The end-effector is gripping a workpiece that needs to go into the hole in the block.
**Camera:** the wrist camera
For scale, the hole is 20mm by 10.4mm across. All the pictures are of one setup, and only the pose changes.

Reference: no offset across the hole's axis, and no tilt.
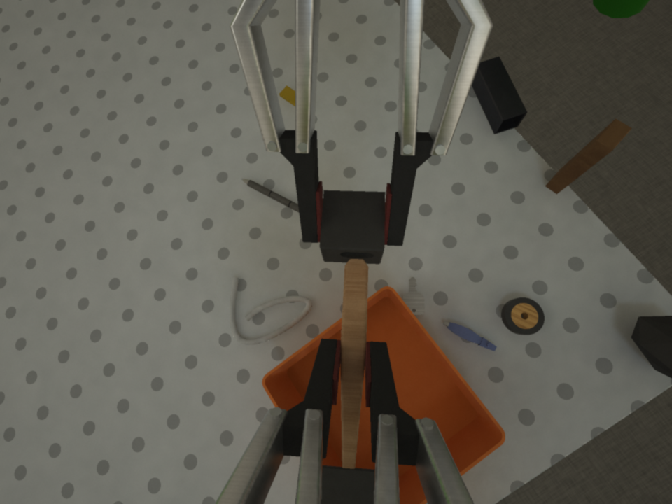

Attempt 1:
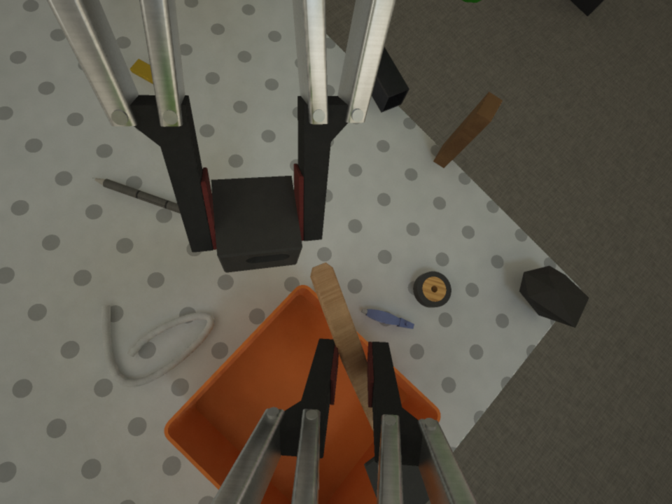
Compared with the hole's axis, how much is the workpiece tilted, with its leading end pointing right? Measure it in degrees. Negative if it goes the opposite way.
-12
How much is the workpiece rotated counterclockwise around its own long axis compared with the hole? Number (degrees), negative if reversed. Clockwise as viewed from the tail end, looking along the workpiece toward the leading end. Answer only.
-10
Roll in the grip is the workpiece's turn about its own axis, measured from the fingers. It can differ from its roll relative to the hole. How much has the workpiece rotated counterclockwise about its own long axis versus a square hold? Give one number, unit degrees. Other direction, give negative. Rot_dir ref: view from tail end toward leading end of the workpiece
-31
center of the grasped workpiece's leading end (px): (319, 265)
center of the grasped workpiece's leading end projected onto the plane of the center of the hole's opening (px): (318, 262)

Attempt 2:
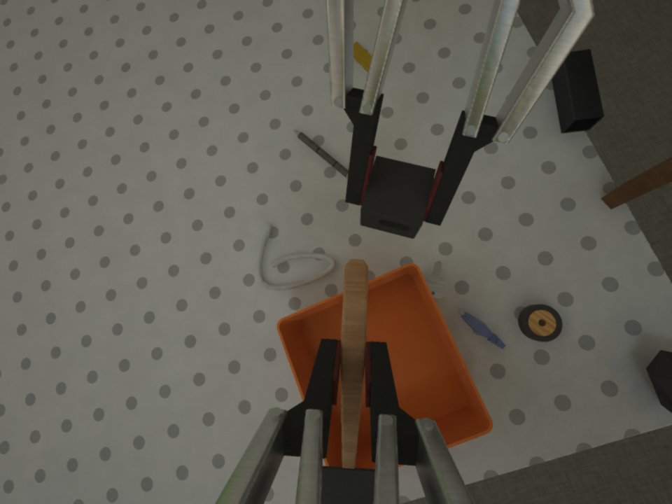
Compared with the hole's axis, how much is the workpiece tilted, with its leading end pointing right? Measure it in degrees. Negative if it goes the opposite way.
-13
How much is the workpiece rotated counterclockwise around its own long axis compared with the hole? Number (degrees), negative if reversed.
-4
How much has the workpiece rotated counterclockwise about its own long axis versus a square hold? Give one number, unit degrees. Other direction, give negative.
-4
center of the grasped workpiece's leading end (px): (356, 259)
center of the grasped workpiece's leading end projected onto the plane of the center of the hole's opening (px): (368, 217)

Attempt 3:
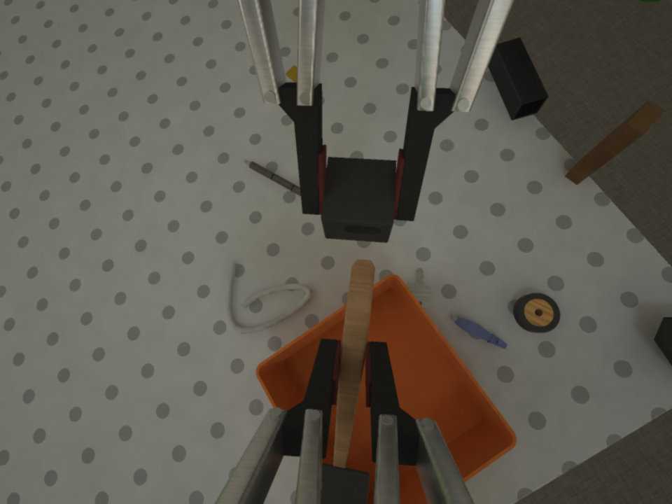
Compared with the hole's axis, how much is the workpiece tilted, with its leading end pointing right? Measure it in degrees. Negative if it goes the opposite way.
3
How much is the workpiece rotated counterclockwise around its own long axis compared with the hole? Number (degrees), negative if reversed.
7
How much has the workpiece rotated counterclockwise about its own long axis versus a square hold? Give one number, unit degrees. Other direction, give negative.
7
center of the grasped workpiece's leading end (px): (364, 260)
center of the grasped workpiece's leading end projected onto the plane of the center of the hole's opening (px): (365, 245)

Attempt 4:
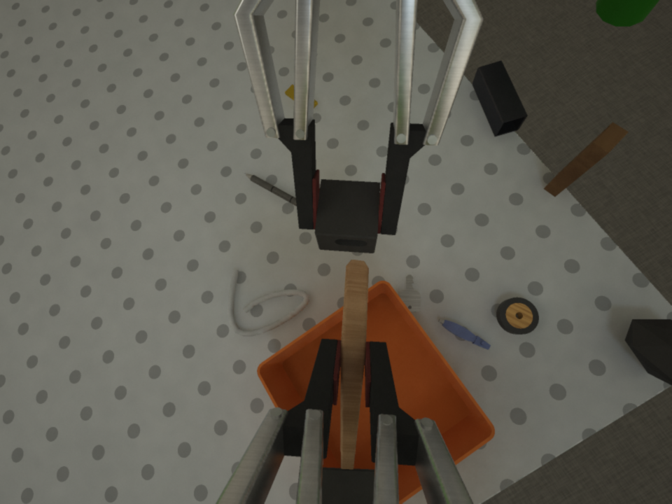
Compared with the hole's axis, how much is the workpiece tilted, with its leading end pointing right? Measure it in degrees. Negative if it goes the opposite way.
-1
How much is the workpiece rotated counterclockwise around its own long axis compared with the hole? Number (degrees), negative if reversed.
-13
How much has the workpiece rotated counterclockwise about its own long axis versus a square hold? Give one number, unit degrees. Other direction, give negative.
-13
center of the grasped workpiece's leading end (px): (357, 260)
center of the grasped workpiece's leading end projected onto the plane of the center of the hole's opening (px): (359, 243)
